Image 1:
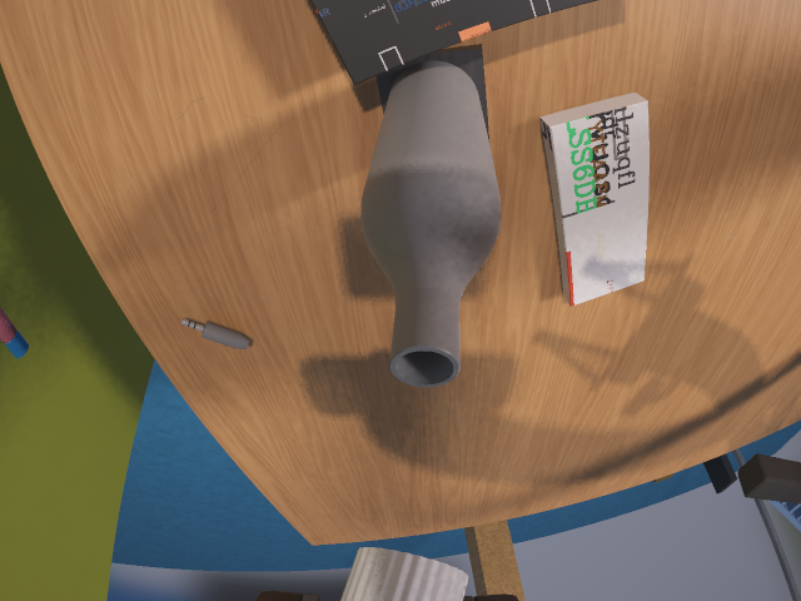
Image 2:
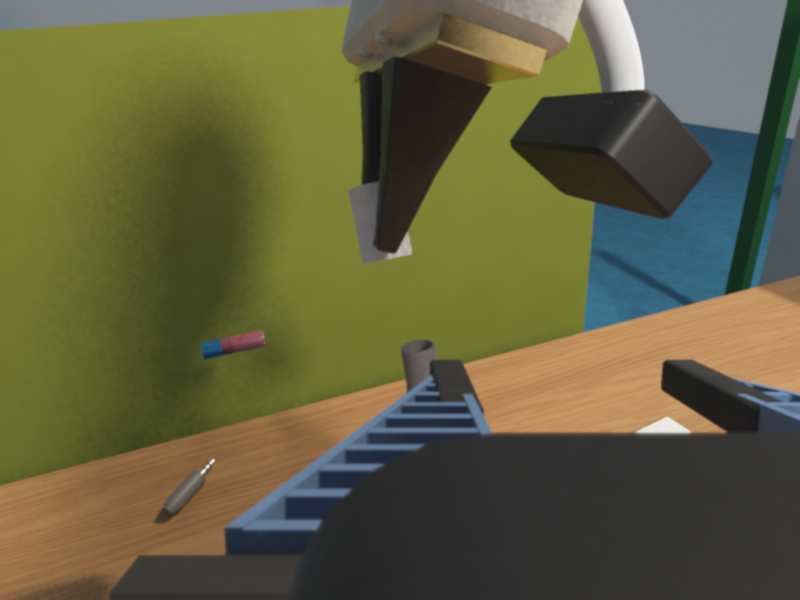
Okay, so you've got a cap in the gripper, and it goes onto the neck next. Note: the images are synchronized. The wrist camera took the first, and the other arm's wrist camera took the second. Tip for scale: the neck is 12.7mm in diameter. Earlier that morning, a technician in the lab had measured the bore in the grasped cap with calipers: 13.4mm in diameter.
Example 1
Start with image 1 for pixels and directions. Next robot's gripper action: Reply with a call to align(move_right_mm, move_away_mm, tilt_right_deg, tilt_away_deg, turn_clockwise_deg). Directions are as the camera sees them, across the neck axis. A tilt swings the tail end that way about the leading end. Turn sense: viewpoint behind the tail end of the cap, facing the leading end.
align(0.1, -5.9, 11, 0, 0)
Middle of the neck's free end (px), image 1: [424, 368]
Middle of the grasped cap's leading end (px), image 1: [412, 565]
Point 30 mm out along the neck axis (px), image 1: [415, 534]
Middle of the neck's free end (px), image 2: [418, 346]
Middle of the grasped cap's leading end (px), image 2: [387, 258]
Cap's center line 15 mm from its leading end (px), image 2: [379, 215]
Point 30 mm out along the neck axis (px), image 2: [405, 265]
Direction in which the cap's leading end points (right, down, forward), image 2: [0.19, 0.98, 0.09]
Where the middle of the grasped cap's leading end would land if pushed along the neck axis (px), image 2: [402, 349]
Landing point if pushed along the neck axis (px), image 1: [423, 386]
